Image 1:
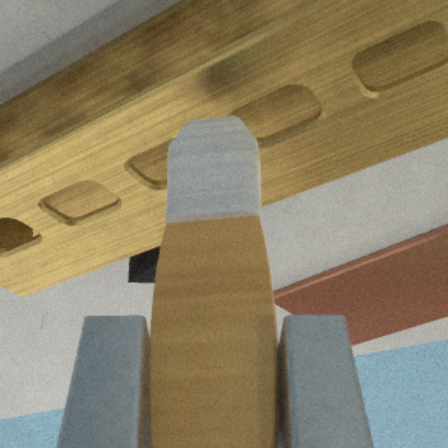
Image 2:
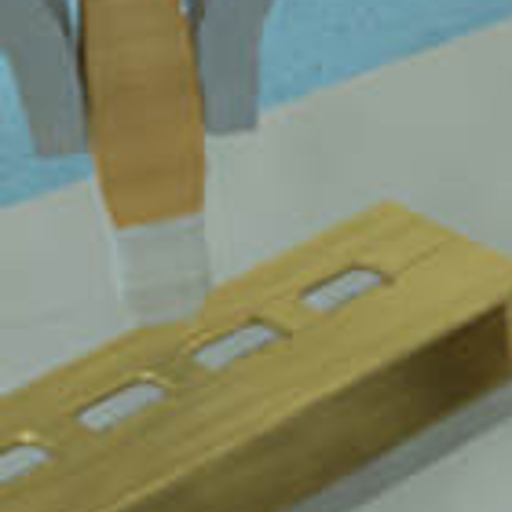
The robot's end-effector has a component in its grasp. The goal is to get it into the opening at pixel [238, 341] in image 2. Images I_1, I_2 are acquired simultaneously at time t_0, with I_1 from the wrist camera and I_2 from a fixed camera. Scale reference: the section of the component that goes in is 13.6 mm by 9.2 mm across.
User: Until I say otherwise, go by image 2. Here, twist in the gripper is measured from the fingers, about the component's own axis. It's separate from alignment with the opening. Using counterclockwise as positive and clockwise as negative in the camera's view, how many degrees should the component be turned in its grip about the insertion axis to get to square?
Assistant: -9°
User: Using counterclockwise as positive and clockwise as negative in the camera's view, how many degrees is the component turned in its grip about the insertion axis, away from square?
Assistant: +9°
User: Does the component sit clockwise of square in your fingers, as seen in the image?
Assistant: No
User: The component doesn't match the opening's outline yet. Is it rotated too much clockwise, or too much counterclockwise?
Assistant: It's rotated too much clockwise.
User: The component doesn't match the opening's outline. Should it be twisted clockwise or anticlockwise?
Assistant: anticlockwise
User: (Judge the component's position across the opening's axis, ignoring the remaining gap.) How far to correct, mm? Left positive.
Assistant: -10.1 mm
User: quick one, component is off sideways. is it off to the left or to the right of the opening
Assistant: to the left
